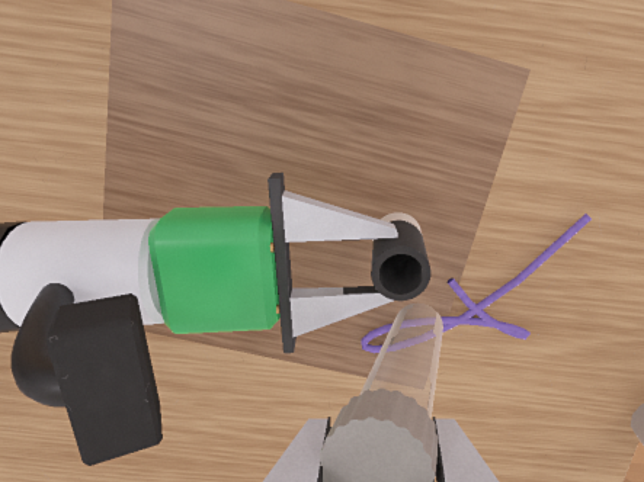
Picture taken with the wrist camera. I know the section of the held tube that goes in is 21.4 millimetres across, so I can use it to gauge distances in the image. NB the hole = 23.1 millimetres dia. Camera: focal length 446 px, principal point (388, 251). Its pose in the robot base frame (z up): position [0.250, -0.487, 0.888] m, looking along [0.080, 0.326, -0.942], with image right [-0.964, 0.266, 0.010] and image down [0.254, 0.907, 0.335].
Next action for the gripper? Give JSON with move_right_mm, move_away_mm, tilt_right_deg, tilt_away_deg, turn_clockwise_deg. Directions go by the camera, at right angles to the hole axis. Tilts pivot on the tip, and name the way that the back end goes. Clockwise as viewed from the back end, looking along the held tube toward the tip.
{"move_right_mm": -5.6, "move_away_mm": -8.3, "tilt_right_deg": 9, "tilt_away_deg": 12, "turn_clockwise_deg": 0}
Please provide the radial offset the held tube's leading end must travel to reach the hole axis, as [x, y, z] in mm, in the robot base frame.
[4.3, -9.0, 0.2]
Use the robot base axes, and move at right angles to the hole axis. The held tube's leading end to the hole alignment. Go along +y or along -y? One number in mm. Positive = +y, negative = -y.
-9.0
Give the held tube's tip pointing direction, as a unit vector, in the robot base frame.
[-0.12, 0.21, -0.97]
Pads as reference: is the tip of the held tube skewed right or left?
Right
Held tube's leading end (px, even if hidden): (418, 325)
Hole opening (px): (401, 274)
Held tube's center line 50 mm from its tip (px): (404, 375)
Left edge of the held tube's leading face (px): (397, 327)
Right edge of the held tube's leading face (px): (440, 324)
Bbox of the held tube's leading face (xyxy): [397, 304, 440, 346]
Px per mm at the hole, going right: 1.9
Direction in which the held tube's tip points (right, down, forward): [0.16, -0.17, 0.97]
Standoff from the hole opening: 38.9 mm
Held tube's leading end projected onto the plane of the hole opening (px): (413, 287)
